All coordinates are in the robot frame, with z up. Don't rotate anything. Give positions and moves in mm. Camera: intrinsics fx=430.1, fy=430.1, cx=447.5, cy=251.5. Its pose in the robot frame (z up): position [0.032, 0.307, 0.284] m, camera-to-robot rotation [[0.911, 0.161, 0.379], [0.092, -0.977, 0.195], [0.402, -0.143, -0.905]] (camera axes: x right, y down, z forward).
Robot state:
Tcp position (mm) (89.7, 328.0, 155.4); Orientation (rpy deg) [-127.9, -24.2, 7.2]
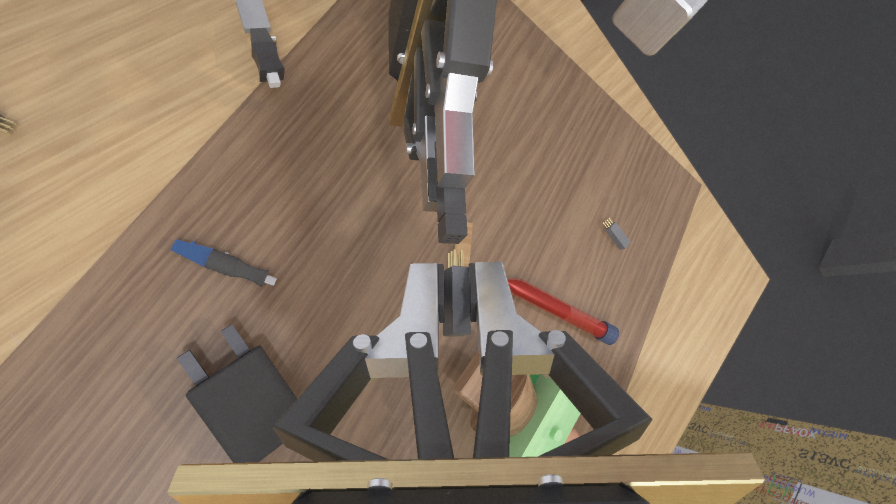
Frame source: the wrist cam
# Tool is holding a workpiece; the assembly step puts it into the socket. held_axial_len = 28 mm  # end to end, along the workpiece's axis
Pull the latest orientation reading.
[-127.9, -24.2, 7.2]
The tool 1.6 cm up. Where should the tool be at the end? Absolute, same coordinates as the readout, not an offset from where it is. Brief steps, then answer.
Now at (89.7, 328.0, 155.4)
Move by (0.0, 0.0, 16.0)
x: 89.7 + 0.0 = 89.7
y: 328.0 + 0.0 = 328.0
z: 155.4 + 16.0 = 171.4
Final answer: (89.7, 328.0, 171.4)
